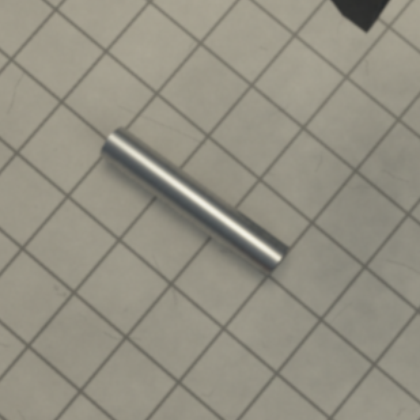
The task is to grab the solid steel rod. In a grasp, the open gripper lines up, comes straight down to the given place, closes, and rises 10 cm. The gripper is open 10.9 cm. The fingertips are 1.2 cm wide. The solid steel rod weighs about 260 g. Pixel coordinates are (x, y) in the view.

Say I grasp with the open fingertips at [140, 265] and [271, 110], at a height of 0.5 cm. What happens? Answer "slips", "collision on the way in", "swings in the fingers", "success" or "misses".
success
